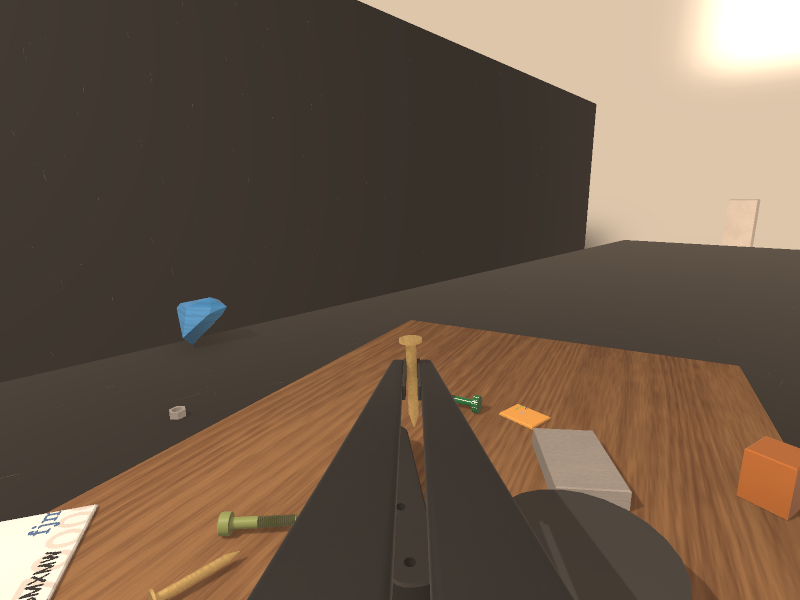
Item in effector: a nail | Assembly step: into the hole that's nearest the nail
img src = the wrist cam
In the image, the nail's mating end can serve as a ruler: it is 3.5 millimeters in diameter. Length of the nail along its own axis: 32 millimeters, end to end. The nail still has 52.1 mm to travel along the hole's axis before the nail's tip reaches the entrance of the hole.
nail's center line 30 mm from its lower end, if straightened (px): (414, 344)

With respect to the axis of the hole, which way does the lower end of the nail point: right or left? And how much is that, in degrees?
right, 2°

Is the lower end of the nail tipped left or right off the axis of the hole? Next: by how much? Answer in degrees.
right, 2°
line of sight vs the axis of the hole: 47°
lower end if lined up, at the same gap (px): (410, 432)
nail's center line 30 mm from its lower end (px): (410, 345)
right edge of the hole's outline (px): (416, 562)
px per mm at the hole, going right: 2.7

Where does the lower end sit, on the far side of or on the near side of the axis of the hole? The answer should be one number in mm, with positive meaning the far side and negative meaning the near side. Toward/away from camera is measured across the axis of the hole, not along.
3.7
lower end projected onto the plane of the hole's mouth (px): (413, 554)
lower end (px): (414, 426)

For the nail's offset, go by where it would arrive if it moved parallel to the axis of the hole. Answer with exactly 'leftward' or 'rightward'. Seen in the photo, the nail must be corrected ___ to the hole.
leftward
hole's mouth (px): (409, 562)
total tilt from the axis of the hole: 3°
